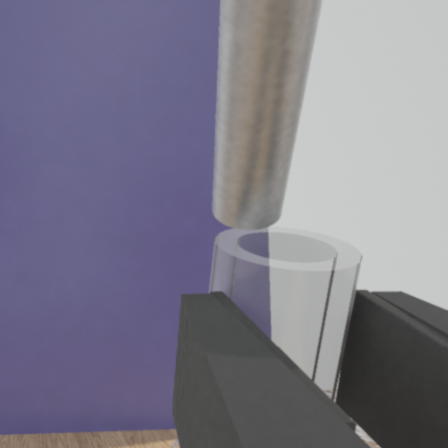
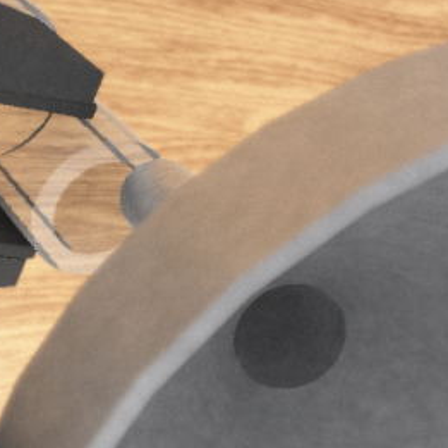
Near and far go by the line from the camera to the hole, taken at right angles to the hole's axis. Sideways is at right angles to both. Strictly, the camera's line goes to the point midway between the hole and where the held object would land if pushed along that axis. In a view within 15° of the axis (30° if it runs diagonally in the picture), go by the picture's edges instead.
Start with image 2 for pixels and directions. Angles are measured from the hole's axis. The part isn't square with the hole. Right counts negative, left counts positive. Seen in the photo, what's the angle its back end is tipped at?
1.5°
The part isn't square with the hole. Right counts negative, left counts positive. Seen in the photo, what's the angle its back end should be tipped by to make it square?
-1.5°
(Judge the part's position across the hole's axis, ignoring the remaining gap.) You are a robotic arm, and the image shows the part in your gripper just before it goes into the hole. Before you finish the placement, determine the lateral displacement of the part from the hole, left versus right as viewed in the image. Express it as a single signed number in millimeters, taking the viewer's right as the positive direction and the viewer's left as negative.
+5.1 mm
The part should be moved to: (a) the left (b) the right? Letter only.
a
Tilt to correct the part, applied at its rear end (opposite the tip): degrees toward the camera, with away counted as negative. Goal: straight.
-20.6°
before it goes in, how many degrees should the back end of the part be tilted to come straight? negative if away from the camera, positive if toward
-20.6°
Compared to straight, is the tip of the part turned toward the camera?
No
